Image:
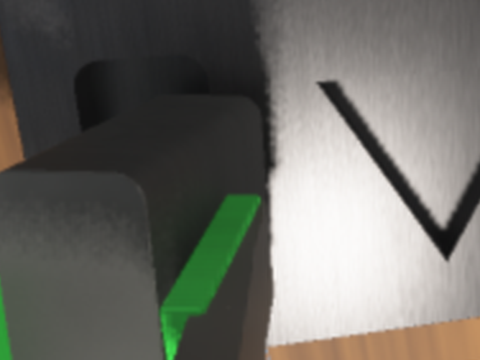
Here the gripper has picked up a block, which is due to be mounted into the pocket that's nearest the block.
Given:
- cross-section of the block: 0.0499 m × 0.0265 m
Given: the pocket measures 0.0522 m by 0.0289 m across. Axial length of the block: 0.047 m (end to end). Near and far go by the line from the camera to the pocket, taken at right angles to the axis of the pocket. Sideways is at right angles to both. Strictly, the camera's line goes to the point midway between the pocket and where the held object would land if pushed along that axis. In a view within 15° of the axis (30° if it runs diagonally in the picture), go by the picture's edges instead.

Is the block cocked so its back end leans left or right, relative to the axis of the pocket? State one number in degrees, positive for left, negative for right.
+14
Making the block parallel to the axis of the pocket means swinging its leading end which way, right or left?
left
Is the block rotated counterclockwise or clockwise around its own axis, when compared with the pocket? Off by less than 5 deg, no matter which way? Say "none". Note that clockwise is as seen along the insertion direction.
none
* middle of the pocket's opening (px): [153, 166]
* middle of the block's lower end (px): [212, 199]
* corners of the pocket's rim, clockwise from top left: [69, 62], [204, 52], [230, 260], [105, 275]
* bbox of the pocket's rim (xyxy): [69, 52, 230, 275]
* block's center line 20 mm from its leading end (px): [167, 239]
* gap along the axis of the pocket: 6.1 mm
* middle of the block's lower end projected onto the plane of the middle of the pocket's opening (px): [216, 188]
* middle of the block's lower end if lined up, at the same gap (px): [146, 176]
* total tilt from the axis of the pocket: 16 deg
